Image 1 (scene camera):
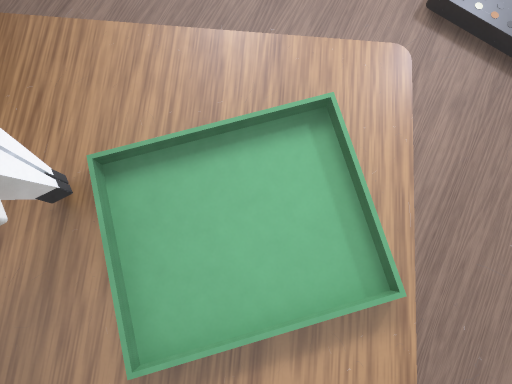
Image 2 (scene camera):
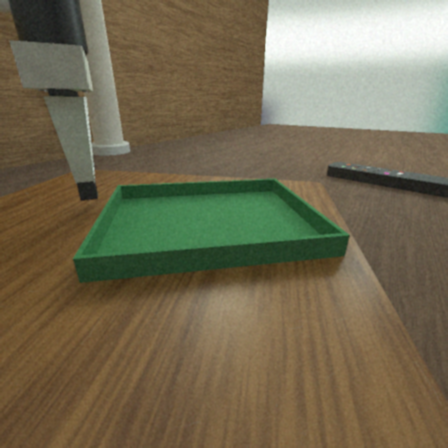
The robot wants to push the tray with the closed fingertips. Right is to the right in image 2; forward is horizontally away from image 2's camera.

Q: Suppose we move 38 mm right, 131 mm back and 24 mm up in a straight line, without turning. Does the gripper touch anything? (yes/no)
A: no
